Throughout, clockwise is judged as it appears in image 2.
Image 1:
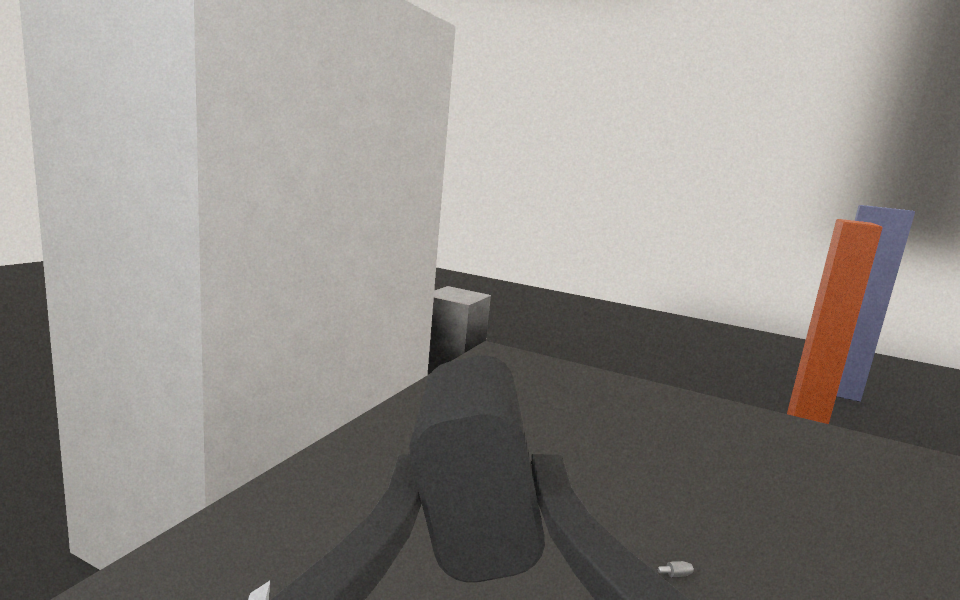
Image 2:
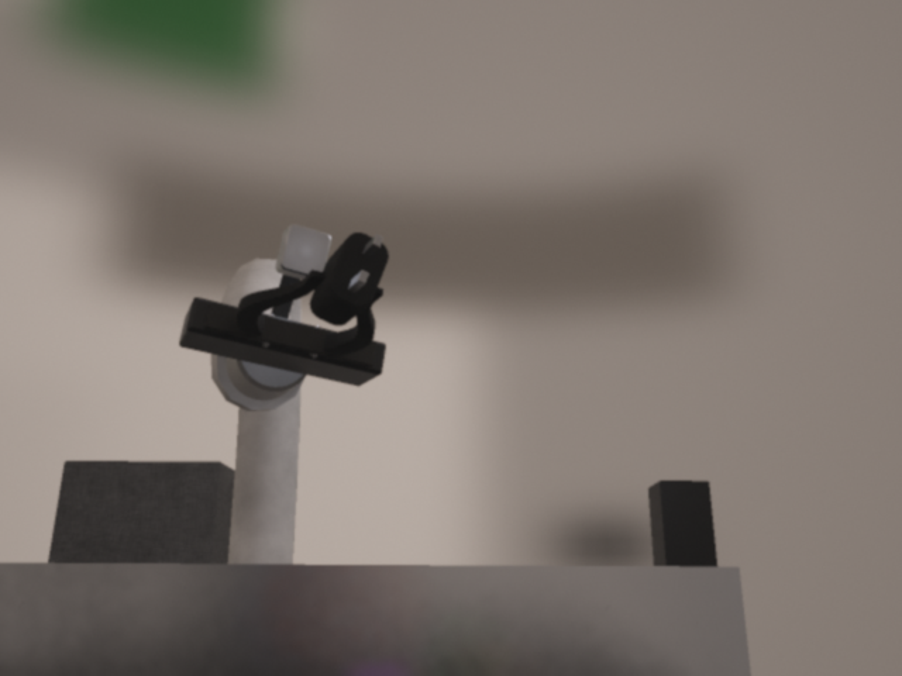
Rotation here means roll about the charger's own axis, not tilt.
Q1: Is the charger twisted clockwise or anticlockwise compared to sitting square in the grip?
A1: Clockwise
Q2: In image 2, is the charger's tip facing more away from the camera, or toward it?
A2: Toward
